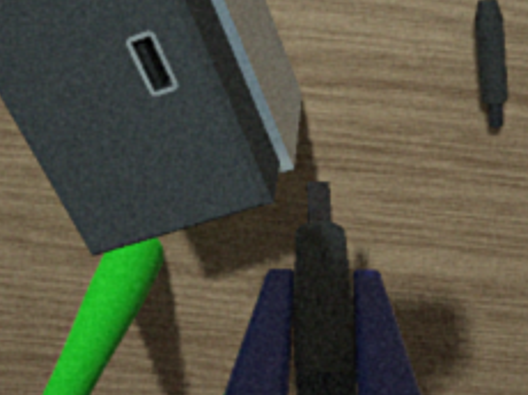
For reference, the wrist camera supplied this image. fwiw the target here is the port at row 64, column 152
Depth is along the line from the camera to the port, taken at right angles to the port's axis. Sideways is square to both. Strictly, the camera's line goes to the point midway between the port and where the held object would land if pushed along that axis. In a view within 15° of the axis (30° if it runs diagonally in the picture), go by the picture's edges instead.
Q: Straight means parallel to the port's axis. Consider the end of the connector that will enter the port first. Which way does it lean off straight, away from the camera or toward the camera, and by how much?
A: Toward the camera, 7.2°
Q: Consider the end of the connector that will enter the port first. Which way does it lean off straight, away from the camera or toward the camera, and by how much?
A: Toward the camera, 7.2°
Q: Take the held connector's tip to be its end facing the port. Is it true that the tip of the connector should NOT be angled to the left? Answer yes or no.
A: yes
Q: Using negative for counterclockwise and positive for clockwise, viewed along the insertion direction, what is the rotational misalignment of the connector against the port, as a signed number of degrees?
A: +19.2°
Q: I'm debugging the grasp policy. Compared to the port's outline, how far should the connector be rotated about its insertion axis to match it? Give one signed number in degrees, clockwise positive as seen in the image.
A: -19.2°
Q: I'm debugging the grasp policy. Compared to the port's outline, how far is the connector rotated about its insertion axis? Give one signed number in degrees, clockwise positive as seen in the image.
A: 19.2°
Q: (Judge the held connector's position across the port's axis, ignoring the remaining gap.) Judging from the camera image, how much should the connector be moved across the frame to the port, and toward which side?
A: 43 mm toward the left
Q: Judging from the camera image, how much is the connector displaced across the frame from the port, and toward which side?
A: 43 mm toward the right
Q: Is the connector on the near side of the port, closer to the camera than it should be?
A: No
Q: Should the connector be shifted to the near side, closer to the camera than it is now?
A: Yes
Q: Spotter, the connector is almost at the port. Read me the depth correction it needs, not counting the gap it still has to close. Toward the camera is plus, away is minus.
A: +10 mm
